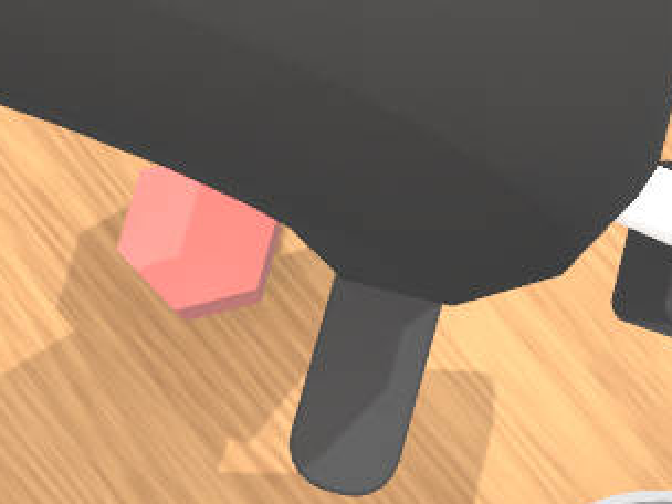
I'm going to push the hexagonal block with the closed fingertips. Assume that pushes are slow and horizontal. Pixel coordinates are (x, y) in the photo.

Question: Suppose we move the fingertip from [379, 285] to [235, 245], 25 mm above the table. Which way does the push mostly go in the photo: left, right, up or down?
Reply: left

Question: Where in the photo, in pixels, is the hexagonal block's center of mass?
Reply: [202, 238]

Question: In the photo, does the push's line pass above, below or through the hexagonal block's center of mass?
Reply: Through it

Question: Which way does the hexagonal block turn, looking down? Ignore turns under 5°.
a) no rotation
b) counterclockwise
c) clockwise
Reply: a
